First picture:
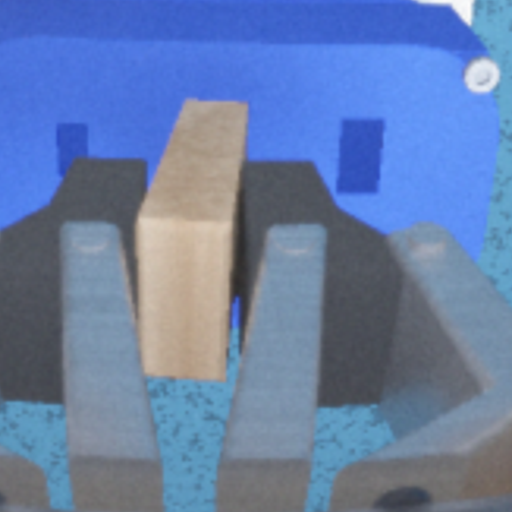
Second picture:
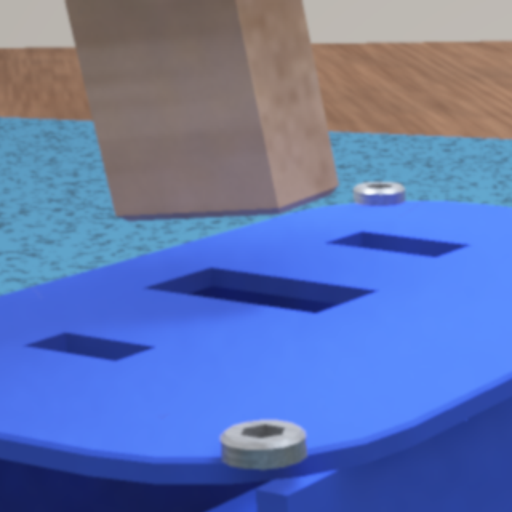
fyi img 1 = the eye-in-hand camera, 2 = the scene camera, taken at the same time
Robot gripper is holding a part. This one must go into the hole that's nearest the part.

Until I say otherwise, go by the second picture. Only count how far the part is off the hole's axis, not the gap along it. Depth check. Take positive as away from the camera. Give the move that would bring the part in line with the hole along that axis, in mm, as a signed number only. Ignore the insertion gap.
-2.2
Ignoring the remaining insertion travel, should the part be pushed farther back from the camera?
No.
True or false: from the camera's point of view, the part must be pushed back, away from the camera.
False
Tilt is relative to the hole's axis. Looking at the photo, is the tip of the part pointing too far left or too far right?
It's pointing too far right.
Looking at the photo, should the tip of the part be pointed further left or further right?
It should be pointed further left.
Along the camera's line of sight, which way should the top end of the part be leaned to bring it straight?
Toward the camera
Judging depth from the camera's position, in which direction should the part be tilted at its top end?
Toward the camera's position
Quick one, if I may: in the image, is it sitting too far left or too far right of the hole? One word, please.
left
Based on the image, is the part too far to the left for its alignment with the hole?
Yes
